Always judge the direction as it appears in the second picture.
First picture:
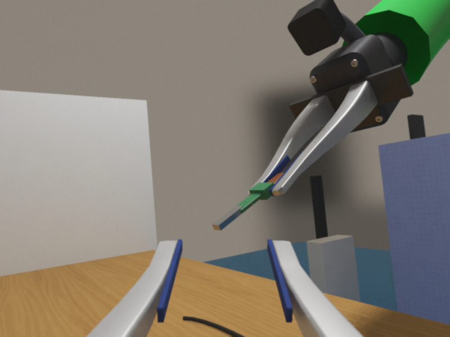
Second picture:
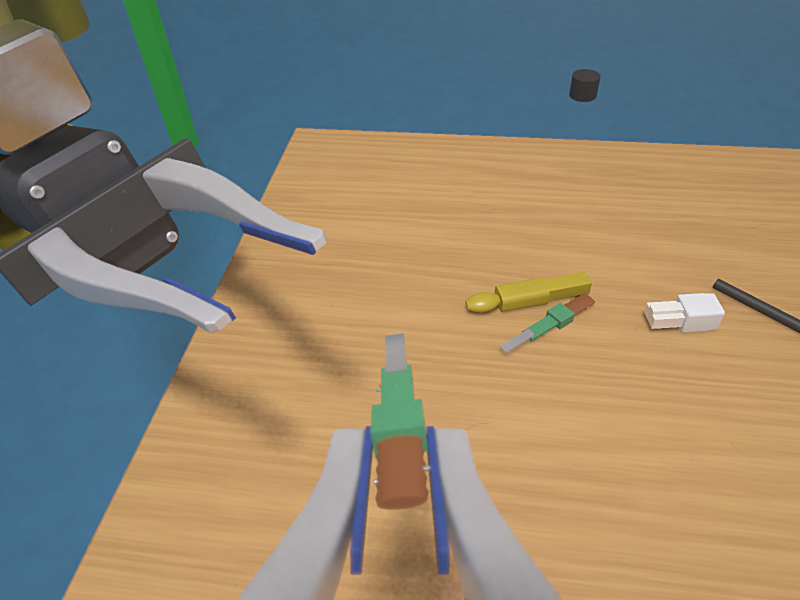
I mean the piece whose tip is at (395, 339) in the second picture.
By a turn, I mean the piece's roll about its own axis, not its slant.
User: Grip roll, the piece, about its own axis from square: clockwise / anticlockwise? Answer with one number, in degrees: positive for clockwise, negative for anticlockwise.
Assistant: -8
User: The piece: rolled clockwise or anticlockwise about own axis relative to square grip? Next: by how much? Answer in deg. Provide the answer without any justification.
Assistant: Anticlockwise, 8°
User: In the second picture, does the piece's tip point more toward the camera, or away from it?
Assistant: Away
